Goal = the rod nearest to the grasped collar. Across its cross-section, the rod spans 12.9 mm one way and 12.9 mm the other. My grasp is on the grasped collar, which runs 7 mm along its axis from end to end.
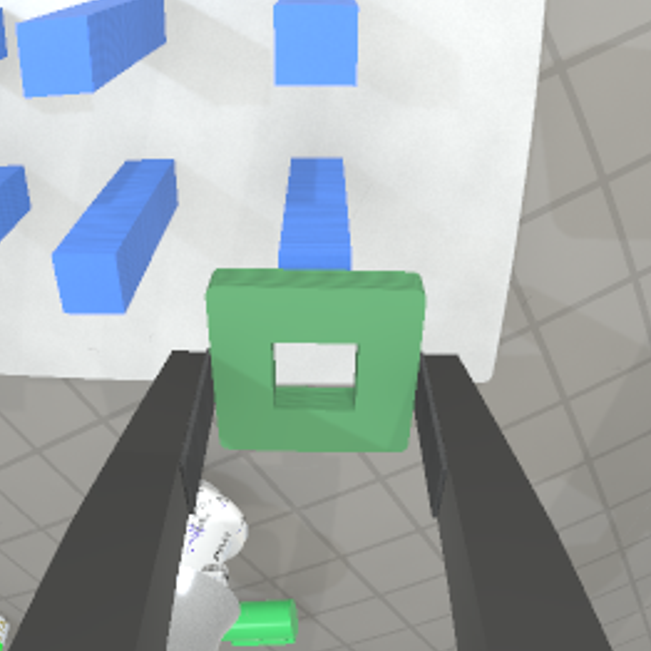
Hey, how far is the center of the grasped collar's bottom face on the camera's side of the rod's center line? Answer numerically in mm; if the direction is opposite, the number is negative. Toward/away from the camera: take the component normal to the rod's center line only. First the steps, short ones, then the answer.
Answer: Leading end at [315, 355], rod at [315, 286]
Gap along the axis ≈ 3.1 mm
Pushed straight on, it lands at [315, 346]
Its miss has a component of 59.8 px further from the camera
Scale that way ≈ 4.52 px/mm
Offset = 59.8 / 4.52 = 13.2 mm
So: -13.2

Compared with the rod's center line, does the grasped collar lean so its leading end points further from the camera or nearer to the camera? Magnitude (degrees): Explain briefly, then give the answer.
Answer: If it were straight, the grasped collar would be seen about 36° from end-on
It's seen about 36° from end-on
Its rear end leans 36 - 36 = 0°
So: 0 degrees

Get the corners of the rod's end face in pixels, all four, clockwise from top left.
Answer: [278, 254], [351, 254], [349, 316], [280, 316]

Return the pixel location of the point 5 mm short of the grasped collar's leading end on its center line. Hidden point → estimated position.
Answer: [314, 371]

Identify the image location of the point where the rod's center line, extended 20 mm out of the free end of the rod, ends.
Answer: [313, 351]

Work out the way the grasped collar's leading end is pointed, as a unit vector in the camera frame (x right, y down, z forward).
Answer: [0.00, -0.50, 0.87]

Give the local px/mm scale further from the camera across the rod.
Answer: 4.8

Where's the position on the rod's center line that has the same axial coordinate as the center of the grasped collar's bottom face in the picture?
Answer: [314, 294]

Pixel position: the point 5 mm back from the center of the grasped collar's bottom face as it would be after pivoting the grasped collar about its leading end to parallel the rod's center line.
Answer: [315, 371]
